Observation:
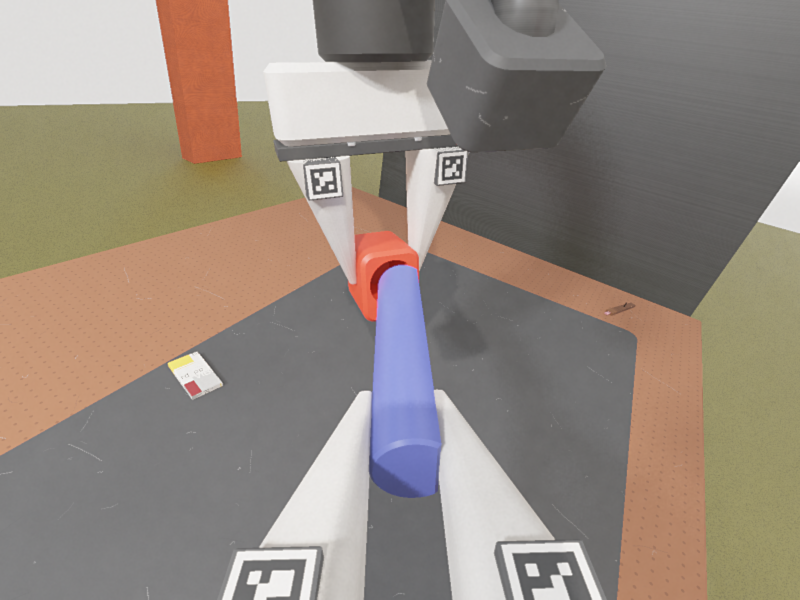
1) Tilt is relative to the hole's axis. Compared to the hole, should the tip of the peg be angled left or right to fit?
Left.

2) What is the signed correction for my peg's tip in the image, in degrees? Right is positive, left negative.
-18°

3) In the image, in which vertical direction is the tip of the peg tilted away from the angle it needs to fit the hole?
Up

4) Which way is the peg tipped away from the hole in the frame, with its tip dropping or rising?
rising

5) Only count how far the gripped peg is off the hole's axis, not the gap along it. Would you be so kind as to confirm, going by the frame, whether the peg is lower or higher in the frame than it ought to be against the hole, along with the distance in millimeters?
Higher, 4.4 mm

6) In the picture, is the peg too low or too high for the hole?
It's too high in the picture.

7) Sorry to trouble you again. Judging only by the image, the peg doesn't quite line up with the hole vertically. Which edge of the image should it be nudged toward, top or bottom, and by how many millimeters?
Bottom, 4.4 mm
